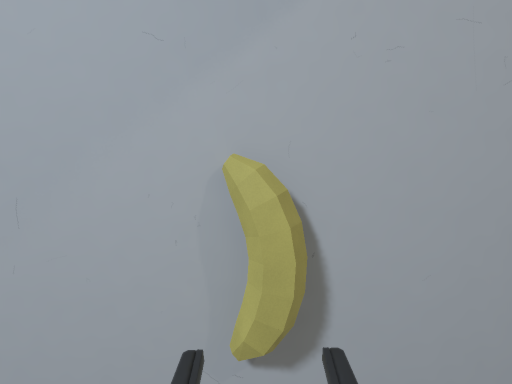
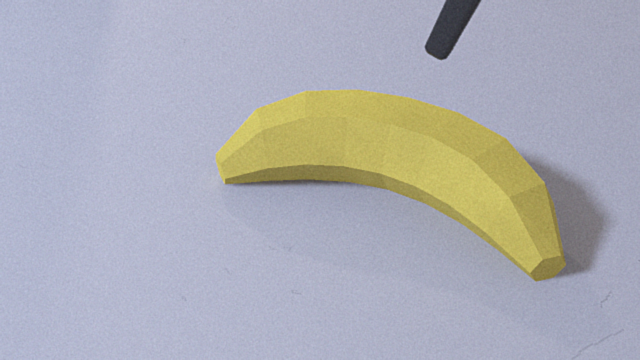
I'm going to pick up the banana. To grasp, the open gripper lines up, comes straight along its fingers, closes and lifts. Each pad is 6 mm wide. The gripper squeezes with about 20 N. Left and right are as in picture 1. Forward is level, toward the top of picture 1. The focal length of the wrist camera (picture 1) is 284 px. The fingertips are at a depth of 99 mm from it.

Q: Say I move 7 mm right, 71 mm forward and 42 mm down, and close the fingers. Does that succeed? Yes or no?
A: No

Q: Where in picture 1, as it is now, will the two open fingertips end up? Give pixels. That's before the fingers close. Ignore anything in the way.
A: (234, 164) and (316, 162)

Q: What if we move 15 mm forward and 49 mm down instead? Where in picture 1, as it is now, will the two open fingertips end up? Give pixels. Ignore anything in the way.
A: (222, 272) and (301, 270)

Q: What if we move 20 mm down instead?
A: (213, 327) and (311, 326)

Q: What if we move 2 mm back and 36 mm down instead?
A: (218, 316) and (305, 315)
